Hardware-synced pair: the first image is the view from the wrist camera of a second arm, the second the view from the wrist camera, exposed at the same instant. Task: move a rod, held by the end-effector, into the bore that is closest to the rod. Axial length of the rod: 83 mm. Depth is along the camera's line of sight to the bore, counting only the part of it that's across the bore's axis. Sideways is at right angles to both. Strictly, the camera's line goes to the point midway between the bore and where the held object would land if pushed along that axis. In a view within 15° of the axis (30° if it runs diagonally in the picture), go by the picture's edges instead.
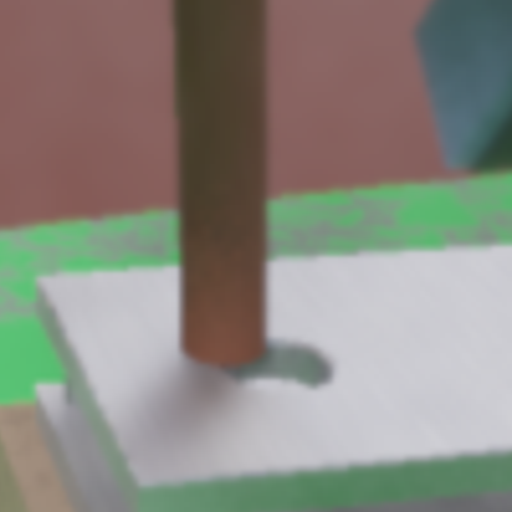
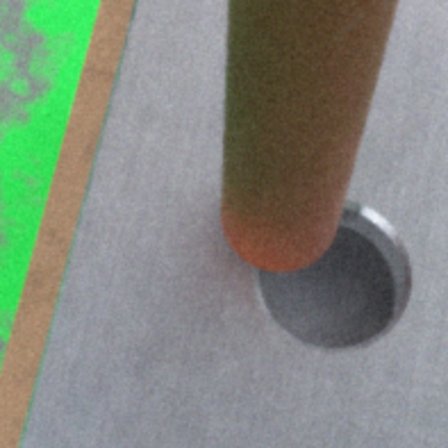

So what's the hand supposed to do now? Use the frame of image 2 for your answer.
Tilt the rod's upper end 3.0° right, pivoting on its leading end. Move the rod 6.6 mm right and 3.0 mm closer to the camera. Then guide it straight in.
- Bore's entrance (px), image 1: (278, 364)
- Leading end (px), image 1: (223, 345)
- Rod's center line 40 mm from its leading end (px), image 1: (220, 34)
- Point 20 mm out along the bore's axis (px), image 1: (289, 212)
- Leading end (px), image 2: (279, 215)
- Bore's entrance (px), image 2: (332, 274)
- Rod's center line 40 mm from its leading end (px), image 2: (306, 41)
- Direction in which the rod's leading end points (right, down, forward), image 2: [-0.05, 0.31, 0.95]
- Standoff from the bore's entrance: 1.1 mm
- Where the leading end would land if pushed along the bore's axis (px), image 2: (278, 218)
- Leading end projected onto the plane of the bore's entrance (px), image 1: (222, 353)
